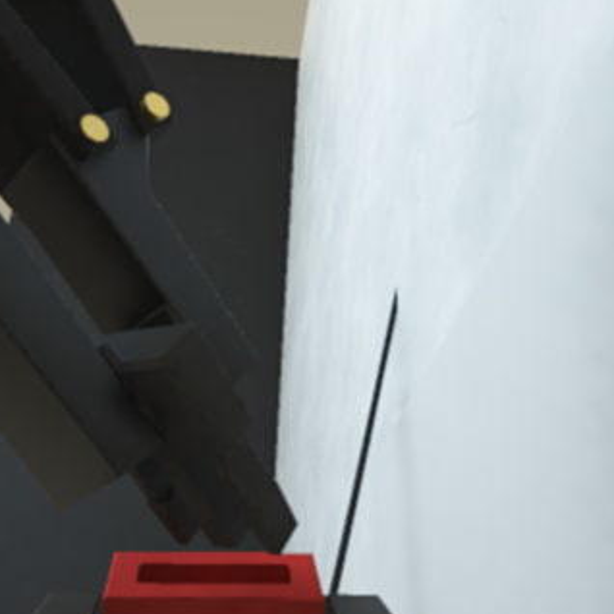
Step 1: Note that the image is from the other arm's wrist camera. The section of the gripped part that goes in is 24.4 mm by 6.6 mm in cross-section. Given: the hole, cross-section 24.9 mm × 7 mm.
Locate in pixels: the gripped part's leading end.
[235, 533]

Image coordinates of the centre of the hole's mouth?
[213, 573]

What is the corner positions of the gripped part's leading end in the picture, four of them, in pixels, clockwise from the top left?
[197, 514], [299, 522], [280, 555], [177, 544]

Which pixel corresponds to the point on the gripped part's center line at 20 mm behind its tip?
[175, 441]

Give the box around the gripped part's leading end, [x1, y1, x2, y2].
[177, 514, 299, 555]

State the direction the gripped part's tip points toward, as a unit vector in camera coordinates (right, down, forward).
[0.47, 0.79, 0.38]

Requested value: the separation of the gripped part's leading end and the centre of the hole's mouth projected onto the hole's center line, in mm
7

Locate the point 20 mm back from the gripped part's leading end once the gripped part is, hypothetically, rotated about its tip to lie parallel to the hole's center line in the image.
[236, 413]

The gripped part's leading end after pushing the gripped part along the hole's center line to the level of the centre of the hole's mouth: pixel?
[235, 573]

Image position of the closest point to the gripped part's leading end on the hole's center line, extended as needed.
[213, 533]

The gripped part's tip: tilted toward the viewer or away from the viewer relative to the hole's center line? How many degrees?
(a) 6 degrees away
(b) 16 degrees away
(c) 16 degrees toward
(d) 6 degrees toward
b

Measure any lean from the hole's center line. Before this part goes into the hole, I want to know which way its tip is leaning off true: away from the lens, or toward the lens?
Away from the lens

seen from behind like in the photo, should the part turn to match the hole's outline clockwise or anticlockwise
anticlockwise

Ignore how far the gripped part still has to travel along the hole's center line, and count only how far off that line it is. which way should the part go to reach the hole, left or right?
left

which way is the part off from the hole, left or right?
right

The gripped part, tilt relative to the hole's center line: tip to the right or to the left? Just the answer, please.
right

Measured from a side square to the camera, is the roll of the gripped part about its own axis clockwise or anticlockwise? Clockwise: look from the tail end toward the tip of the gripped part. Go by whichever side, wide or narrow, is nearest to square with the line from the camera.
anticlockwise
